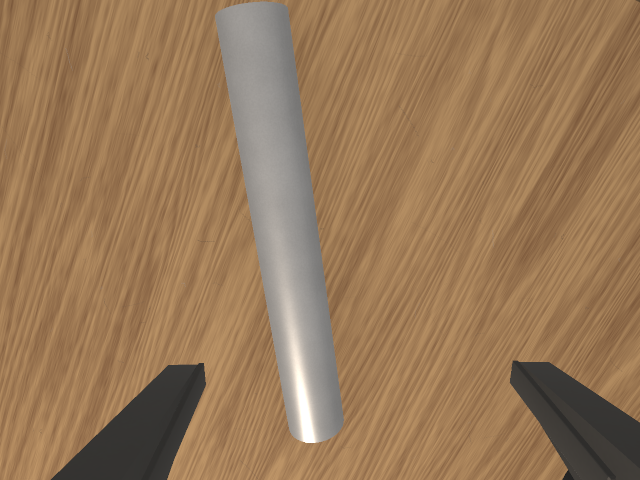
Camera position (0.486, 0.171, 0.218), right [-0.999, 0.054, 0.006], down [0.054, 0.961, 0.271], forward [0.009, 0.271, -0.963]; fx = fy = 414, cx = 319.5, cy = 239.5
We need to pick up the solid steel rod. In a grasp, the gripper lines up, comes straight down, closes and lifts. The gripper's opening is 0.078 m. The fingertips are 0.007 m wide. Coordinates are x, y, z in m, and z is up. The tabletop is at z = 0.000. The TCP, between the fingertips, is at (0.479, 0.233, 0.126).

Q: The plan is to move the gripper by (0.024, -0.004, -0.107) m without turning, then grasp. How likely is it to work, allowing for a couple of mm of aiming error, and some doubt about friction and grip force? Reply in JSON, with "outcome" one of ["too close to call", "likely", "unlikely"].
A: {"outcome": "too close to call"}

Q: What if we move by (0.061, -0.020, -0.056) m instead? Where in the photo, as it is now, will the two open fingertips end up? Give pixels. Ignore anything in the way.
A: (75, 247) and (284, 245)

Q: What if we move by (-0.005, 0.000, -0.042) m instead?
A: (249, 304) and (470, 302)

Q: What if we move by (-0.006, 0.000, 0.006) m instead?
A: (223, 387) and (546, 384)

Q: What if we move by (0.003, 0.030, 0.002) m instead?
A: (208, 473) and (495, 470)

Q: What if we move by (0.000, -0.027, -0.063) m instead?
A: (239, 215) and (441, 214)

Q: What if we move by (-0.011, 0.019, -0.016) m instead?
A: (262, 396) and (518, 394)
